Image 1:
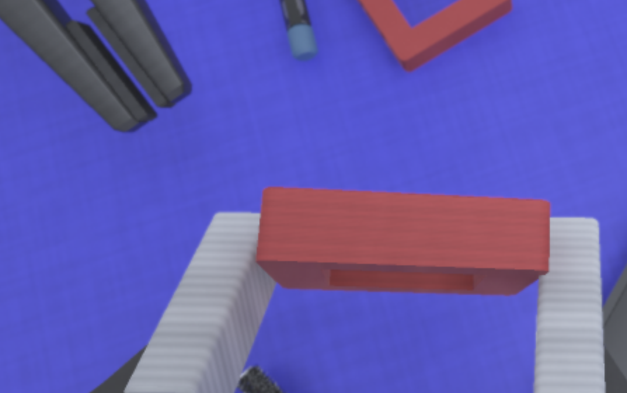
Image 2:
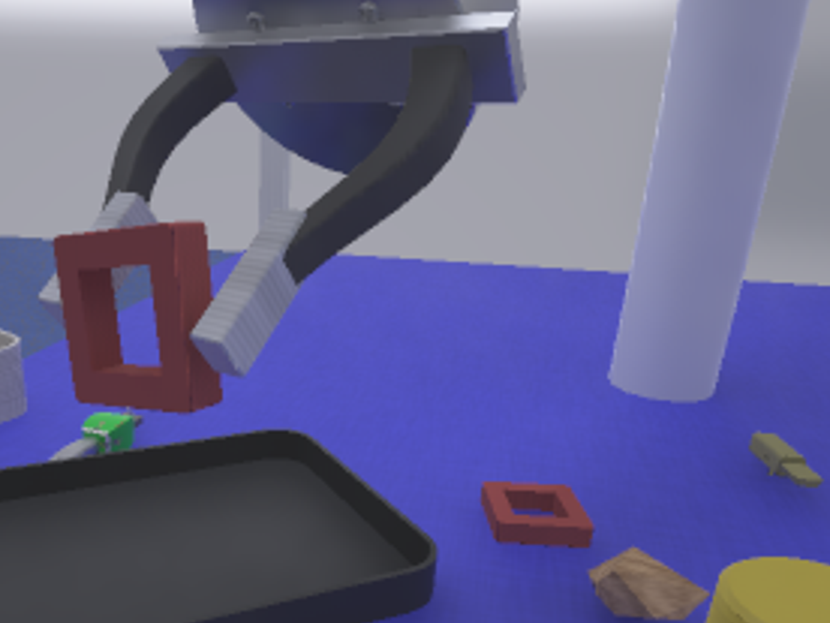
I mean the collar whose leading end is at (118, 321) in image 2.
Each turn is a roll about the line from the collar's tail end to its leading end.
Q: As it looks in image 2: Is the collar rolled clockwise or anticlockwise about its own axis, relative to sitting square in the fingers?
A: anticlockwise
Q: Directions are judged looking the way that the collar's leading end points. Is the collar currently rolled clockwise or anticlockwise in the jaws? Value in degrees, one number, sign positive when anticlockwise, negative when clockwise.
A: -10
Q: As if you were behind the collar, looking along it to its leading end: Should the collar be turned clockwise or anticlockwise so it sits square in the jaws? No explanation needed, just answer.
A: anticlockwise
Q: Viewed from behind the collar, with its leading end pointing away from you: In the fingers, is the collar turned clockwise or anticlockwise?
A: clockwise
